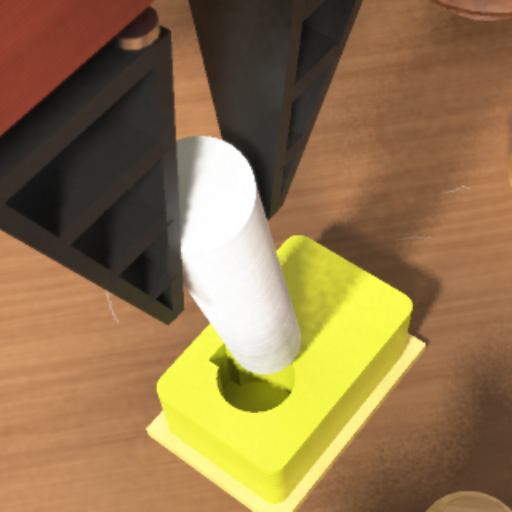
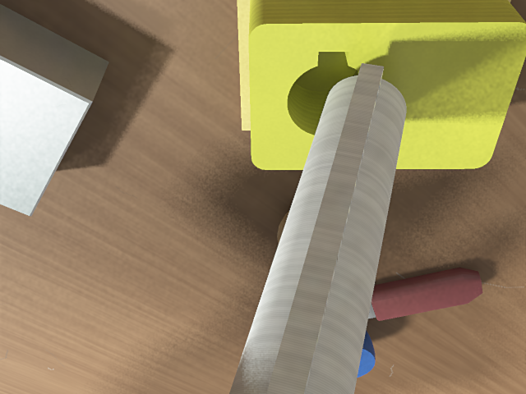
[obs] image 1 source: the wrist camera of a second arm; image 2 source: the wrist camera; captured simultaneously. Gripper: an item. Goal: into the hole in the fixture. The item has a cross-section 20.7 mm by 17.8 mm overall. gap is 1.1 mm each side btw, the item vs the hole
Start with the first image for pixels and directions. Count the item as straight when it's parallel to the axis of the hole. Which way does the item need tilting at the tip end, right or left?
Left
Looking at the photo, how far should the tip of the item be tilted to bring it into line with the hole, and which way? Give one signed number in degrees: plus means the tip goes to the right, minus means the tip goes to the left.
-5°
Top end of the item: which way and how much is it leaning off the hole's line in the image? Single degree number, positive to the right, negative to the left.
-5°
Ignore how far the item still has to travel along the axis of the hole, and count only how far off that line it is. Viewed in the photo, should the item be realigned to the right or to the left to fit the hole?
Left
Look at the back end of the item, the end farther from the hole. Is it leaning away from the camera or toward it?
Toward it
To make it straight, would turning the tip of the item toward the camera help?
Yes
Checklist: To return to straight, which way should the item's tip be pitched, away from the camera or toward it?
The tip should be pitched 17° toward the camera.
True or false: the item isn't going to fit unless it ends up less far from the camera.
True
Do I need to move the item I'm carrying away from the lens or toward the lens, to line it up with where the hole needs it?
I need to move it toward the lens.
